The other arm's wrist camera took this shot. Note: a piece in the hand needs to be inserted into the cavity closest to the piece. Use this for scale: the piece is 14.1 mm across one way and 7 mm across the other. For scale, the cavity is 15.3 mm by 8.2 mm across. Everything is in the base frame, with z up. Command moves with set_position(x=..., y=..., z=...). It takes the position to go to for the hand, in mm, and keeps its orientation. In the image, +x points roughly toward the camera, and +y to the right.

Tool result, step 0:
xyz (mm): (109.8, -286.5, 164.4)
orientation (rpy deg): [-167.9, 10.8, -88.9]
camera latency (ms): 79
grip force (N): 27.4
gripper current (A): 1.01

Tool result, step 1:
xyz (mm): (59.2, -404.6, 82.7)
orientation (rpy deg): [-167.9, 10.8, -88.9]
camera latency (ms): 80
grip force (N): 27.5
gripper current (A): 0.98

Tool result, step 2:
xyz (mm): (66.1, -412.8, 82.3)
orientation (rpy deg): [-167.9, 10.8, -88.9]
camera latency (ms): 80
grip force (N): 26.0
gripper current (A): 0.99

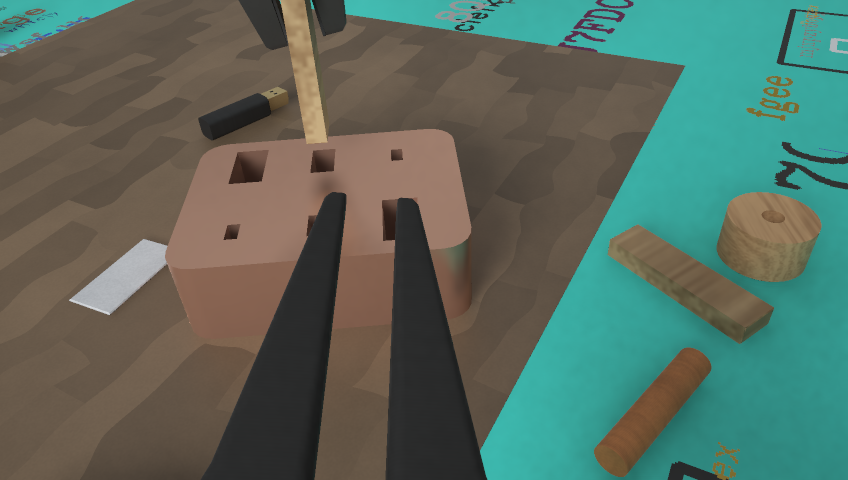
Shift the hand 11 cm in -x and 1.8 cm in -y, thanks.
set_position(x=-43.9, y=-430.8, z=82.3)
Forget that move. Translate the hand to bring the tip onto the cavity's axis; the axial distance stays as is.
set_position(x=66.0, y=-412.7, z=82.3)
